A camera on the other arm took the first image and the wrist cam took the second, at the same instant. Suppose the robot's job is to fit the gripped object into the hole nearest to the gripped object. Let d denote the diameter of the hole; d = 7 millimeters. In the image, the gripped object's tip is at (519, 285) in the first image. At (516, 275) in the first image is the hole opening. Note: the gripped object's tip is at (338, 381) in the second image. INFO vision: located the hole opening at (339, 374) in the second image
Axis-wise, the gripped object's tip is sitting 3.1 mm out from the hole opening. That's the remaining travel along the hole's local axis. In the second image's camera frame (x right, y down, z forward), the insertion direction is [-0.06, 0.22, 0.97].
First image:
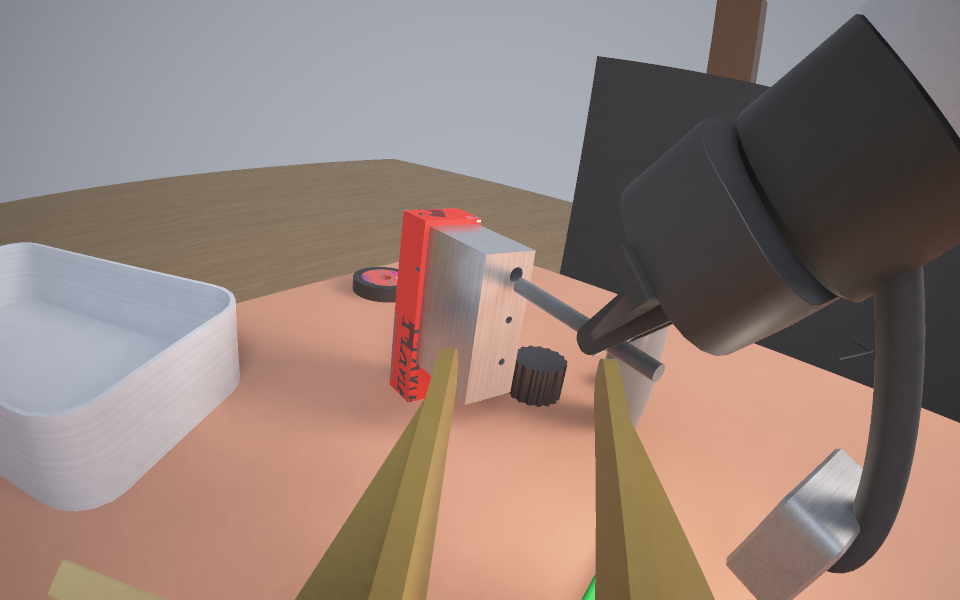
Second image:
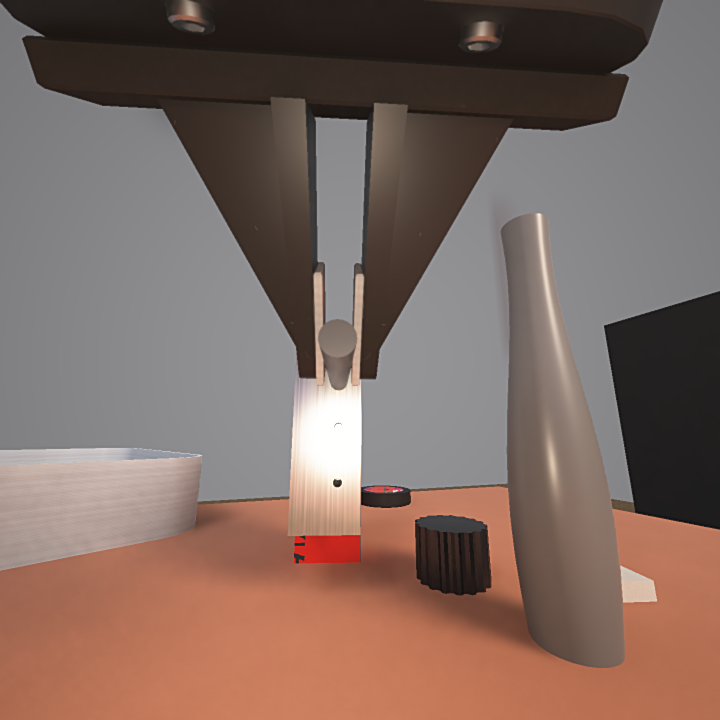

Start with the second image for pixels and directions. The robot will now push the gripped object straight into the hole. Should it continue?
Not yet. Tilt the gripped object's back end 3° up in the image, pivoting on its leading end. Shift the gripped object 0.0034 m up in the image. Then push it straight in.
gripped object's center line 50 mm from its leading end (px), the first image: (608, 341)
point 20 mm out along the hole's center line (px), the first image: (549, 292)
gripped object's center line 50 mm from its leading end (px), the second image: (338, 360)
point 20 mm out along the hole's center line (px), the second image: (338, 364)
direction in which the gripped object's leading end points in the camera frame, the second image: [-0.06, 0.17, 0.98]
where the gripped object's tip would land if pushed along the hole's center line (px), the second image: (338, 383)
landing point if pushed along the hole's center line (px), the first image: (514, 282)
